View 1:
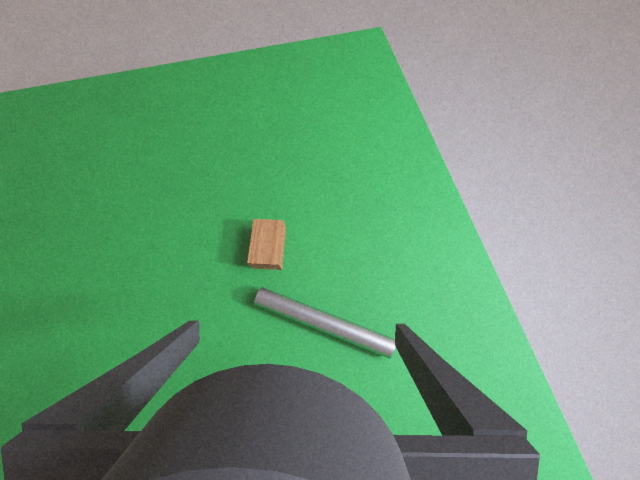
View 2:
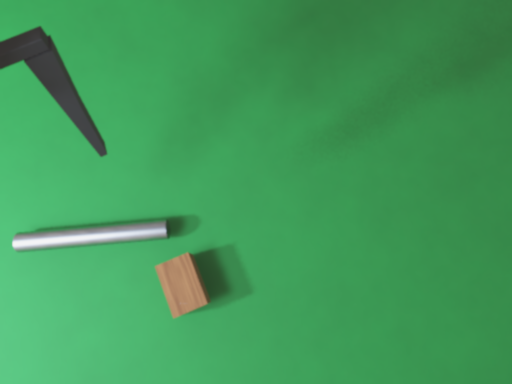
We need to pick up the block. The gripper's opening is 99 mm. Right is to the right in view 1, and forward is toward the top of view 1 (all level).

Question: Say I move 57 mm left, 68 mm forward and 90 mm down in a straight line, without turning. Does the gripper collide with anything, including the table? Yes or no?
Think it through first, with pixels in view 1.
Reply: Path of the gripper's tip: (297, 332) to (242, 252)
Height above the table: 137 mm to 47 mm
Nothing is in the way.
Answer: No
